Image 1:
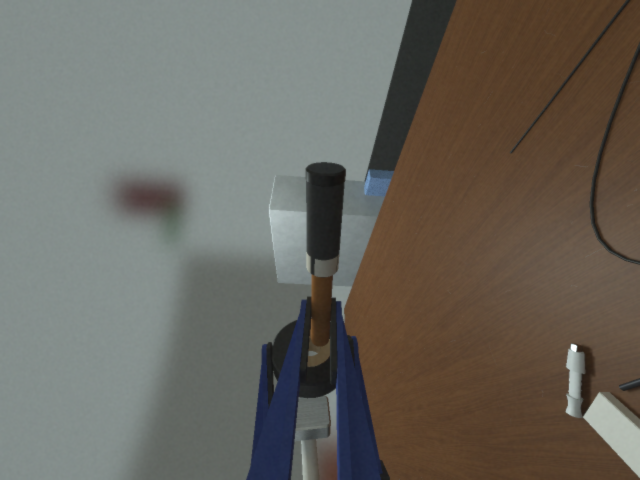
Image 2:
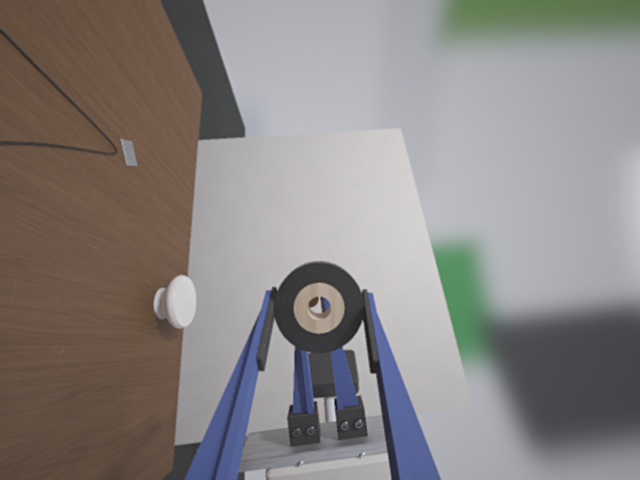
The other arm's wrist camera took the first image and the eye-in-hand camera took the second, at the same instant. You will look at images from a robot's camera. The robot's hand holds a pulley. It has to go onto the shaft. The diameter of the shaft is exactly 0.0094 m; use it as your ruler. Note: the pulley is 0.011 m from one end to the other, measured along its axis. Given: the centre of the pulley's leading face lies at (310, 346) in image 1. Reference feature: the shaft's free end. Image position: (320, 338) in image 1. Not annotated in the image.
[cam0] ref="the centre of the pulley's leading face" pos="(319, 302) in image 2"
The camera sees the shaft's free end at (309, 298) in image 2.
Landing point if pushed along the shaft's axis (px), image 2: (319, 299)
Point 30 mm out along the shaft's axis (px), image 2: (306, 315)

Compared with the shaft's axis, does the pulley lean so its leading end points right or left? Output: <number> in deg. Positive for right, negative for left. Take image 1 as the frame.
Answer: 0
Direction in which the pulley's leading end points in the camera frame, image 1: [0.03, -0.84, -0.54]
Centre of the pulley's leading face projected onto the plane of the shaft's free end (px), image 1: (310, 340)

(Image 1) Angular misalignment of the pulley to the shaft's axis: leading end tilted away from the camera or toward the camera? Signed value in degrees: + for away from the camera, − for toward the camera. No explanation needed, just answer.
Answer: 0
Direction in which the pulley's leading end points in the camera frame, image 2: [-0.01, -0.01, 1.00]
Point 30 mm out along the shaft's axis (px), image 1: (319, 372)
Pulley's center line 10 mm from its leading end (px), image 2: (319, 307)

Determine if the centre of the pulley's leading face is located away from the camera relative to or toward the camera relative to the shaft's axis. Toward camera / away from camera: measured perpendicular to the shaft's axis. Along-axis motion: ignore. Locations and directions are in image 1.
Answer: Toward

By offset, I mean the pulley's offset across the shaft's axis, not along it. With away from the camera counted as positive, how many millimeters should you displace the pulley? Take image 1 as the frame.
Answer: 1 mm
